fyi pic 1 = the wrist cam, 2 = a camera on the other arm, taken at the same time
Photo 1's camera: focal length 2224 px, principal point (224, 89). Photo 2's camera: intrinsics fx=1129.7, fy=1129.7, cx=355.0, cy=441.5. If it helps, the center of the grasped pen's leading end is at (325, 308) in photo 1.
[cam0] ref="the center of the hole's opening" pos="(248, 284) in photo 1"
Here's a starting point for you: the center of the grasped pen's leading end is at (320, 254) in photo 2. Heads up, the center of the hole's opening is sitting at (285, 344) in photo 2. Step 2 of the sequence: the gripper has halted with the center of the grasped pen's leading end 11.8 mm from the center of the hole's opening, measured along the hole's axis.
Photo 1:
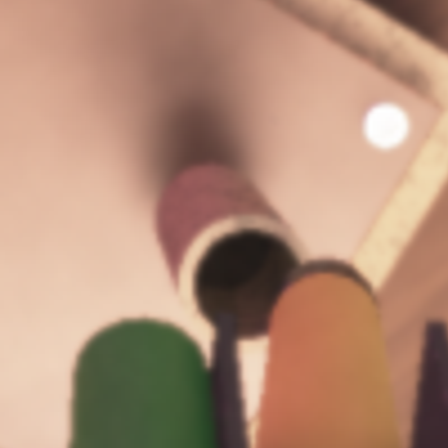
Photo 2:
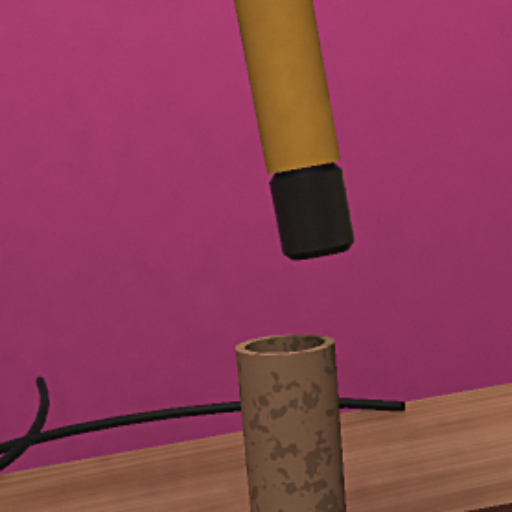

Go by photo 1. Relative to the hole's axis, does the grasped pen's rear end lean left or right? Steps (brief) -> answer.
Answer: Leading end at (325, 308)
50 mm back along its center line: (327, 424)
If it were straight, that would be at (417, 428)
The difference has a component of 89.5 px left
At about 14.62 px/mm, that's 89.5 / 14.62 = 6.1 mm
Its rear end leans asin(6.1 / 50) = 7° that way, so its leading end points right
So: left
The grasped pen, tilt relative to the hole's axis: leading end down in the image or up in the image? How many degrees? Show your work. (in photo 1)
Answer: Leading end at (325, 308)
50 mm back along its center line: (327, 424)
If it were straight, that would be at (417, 428)
The difference has a component of 4.6 px up in the image
At about 14.56 px/mm, that's 4.6 / 14.56 = 0.3 mm
Its rear end leans asin(0.3 / 50) = 0° that way
So: 0°
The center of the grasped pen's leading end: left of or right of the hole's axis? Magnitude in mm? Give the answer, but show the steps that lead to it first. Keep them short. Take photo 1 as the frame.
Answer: Leading end at (325, 308), hole at (248, 284)
Gap along the axis ≈ 11.8 mm
Pushed straight in, it lands at (310, 287)
Its miss has a component of 62.0 px right
Scale that way ≈ 10.43 px/mm
Offset = 62.0 / 10.43 = 5.9 mm
So: right, 5.9 mm
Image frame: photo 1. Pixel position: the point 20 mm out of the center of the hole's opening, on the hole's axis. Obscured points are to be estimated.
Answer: (269, 320)
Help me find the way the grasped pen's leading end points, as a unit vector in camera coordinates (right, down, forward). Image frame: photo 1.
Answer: [0.04, -0.06, 1.00]
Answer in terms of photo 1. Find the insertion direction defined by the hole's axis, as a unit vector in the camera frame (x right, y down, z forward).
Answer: [-0.08, -0.07, 0.99]
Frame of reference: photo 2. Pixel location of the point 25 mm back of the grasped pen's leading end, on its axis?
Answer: (282, 52)
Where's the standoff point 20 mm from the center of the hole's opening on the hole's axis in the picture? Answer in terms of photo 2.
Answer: (272, 191)
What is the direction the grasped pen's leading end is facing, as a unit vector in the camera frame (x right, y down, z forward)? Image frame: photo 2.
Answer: [0.18, 0.95, 0.24]
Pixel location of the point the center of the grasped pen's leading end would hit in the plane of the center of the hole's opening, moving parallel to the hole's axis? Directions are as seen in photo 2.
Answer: (326, 344)
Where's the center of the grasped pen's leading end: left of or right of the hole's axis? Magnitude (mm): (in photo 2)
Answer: right, 5.4 mm
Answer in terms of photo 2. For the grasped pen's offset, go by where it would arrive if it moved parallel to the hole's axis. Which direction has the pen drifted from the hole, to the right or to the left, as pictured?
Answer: It has drifted to the right.
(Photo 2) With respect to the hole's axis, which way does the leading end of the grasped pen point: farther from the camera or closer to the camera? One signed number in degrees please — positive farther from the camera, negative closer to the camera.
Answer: -3
